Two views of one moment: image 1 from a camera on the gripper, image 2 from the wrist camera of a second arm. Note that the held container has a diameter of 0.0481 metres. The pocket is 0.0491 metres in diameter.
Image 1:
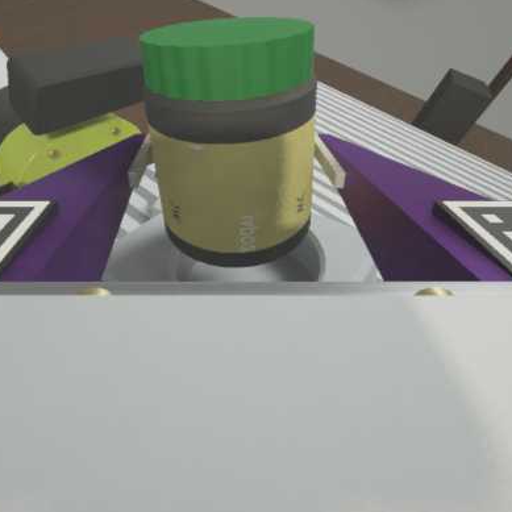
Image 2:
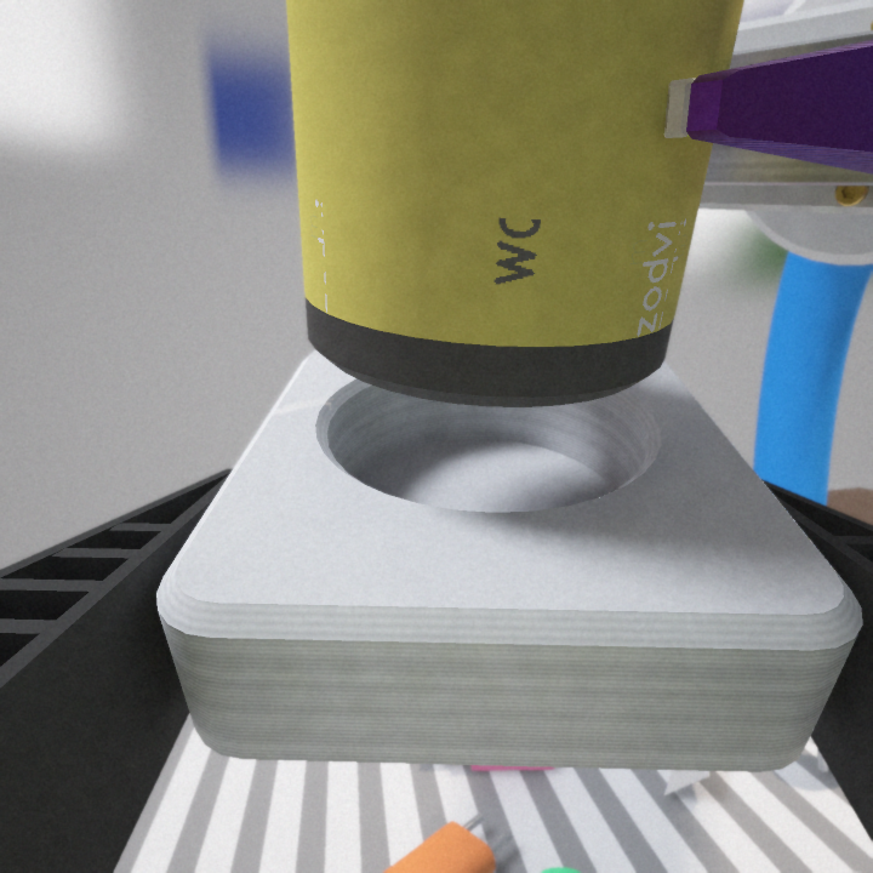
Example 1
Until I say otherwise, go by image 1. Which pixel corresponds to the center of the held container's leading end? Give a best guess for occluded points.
[236, 215]

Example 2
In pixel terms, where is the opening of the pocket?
[245, 251]

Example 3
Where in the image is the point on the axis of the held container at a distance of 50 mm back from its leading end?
[227, 70]

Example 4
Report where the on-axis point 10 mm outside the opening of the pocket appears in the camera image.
[244, 227]

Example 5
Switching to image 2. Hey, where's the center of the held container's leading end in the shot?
[483, 344]

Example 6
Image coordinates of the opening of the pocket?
[486, 414]

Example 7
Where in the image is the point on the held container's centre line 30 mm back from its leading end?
[502, 97]

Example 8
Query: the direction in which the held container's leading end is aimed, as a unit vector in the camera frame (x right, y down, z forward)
[-0.05, 0.89, 0.45]

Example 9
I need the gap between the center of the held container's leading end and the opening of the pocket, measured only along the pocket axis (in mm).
12.6 mm

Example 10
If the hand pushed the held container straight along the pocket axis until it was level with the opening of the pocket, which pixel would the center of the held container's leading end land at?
[480, 424]

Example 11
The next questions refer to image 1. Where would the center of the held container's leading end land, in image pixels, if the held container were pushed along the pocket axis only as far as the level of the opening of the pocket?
[238, 245]

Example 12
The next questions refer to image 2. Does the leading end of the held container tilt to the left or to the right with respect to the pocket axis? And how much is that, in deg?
left, 2 deg

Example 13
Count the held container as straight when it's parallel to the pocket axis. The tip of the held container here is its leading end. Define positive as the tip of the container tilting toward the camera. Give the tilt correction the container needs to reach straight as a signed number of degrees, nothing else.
-2

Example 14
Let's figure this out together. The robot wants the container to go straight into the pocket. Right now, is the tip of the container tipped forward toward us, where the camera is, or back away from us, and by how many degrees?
Forward toward us, 2 degrees.

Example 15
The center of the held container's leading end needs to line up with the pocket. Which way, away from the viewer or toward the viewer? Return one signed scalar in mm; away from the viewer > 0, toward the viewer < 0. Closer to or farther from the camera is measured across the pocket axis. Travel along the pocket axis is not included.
3.7

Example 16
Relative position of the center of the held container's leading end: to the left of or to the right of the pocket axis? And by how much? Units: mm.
left, 0.7 mm

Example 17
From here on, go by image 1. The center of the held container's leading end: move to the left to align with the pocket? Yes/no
no
